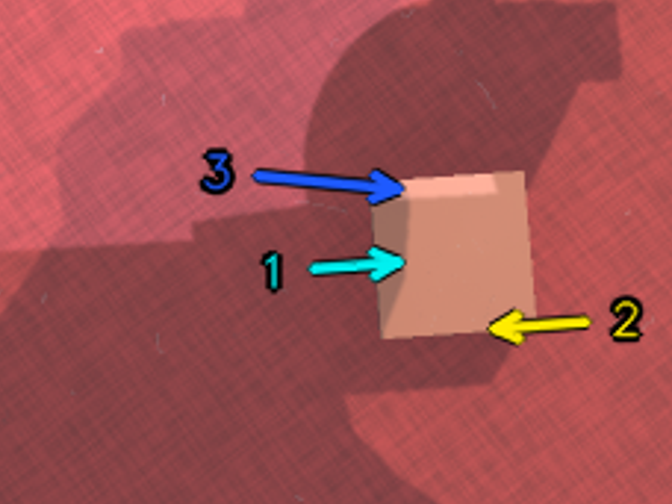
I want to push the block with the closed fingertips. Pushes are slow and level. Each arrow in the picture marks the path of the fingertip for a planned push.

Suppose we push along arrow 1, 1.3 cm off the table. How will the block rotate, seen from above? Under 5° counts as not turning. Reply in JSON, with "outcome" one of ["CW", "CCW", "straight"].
{"outcome": "straight"}
